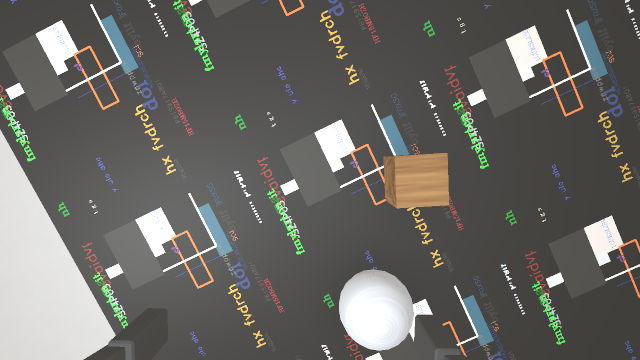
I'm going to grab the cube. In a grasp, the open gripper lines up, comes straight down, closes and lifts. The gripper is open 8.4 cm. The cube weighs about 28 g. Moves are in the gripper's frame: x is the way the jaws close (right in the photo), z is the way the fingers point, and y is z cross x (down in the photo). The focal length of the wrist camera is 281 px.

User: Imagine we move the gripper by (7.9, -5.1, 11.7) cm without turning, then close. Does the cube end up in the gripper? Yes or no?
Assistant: Yes

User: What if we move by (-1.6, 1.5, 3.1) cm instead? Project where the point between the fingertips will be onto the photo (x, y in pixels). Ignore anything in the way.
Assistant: (262, 316)

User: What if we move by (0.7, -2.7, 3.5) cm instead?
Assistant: (315, 224)

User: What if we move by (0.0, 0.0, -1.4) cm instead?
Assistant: (285, 356)

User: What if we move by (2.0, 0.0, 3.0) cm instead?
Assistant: (342, 287)

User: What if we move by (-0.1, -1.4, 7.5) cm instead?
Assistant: (302, 230)

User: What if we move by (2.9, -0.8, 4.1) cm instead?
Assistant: (361, 261)

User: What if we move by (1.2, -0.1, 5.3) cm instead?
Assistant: (324, 265)
